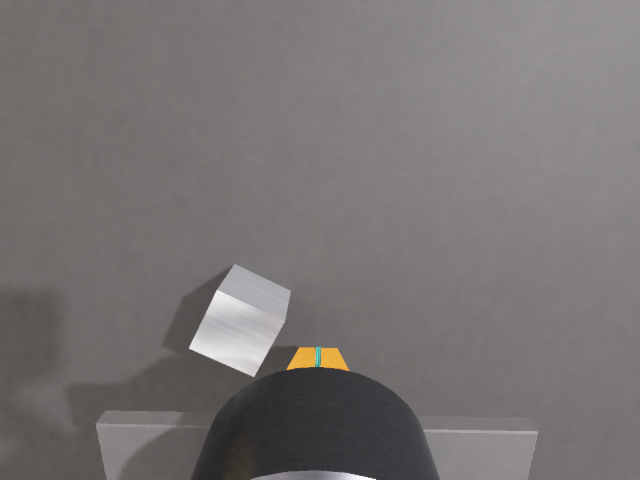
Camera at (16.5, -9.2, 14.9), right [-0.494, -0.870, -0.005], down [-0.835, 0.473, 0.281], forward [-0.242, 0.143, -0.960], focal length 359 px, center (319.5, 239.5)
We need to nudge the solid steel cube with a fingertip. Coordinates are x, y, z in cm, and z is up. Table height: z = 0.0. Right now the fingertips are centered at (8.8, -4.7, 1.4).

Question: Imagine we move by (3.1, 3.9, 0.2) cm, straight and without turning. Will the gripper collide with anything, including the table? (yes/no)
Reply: yes

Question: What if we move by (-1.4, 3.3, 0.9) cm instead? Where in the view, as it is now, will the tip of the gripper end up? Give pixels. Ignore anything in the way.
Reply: (267, 423)
